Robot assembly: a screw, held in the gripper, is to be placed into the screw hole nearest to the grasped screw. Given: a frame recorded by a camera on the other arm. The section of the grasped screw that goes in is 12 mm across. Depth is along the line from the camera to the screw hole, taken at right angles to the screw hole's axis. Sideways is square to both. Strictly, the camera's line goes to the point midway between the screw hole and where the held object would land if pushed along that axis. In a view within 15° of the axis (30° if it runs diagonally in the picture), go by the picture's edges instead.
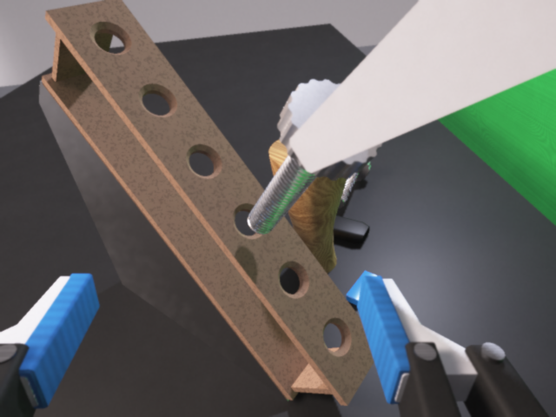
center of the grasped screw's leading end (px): (260,222)
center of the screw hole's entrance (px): (249,221)
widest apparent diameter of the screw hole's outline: 28 px
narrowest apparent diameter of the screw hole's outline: 24 px
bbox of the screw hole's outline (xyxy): [236, 207, 261, 234]
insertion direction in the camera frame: [-0.52, 0.34, 0.78]
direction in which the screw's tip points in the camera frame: [-0.35, 0.44, 0.83]
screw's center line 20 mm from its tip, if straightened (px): (285,205)
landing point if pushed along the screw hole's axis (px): (253,226)
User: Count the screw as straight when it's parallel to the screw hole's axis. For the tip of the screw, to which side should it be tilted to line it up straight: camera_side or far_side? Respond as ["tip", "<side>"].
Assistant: ["tip", "camera_side"]
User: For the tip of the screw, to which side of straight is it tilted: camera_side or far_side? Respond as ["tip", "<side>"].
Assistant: ["tip", "far_side"]
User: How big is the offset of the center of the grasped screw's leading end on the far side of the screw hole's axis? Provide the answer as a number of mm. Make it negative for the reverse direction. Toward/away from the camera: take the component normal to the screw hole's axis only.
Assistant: 0.1
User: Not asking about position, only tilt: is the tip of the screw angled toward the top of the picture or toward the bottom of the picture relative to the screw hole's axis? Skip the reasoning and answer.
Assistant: down
